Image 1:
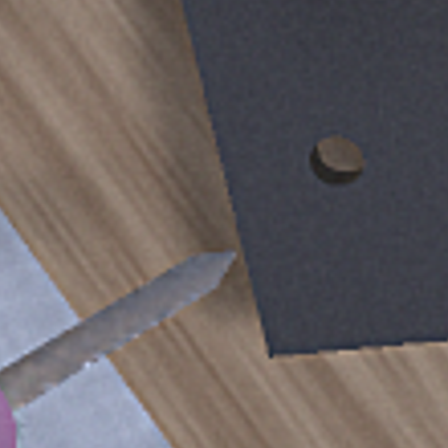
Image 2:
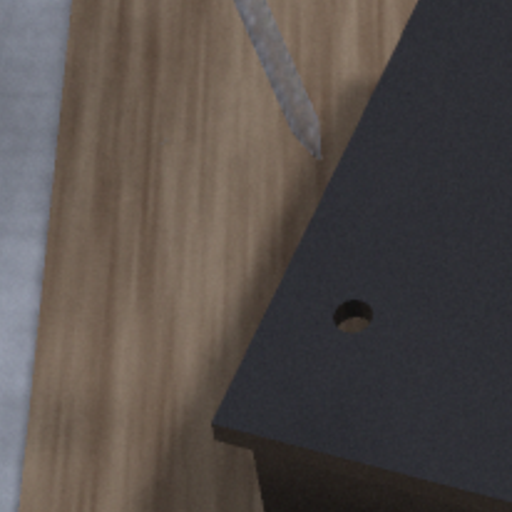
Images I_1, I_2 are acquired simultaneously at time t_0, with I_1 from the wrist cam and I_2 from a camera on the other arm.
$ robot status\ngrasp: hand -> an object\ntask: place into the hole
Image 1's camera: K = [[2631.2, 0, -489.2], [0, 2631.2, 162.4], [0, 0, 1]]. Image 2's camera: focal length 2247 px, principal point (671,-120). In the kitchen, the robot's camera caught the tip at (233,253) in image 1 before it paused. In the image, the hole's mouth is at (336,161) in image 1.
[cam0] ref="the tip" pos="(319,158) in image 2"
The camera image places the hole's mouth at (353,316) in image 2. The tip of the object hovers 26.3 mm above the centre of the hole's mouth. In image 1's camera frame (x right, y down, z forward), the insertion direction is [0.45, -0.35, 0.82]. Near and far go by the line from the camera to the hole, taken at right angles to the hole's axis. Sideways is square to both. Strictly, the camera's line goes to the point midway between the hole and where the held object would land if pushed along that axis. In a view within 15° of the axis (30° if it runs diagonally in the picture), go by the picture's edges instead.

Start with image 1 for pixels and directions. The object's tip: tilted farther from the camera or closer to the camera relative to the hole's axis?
closer
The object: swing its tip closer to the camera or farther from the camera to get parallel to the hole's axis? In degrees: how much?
7 degrees farther
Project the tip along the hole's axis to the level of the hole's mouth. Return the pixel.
(299,143)
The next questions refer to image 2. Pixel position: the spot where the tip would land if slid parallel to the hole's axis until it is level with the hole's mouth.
(337,296)
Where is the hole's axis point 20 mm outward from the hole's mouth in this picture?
(340,213)
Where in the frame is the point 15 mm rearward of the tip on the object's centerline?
(275,58)
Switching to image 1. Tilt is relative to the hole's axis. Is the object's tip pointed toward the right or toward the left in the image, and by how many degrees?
Toward the right, 16°
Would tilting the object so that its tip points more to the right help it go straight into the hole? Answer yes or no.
no
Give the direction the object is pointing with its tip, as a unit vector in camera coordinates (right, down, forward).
[0.70, -0.30, 0.65]
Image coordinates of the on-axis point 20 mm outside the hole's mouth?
(290,244)
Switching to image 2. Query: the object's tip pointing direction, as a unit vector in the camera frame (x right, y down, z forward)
[0.24, 0.80, 0.55]
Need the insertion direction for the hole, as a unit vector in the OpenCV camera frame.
[-0.02, 0.72, 0.69]
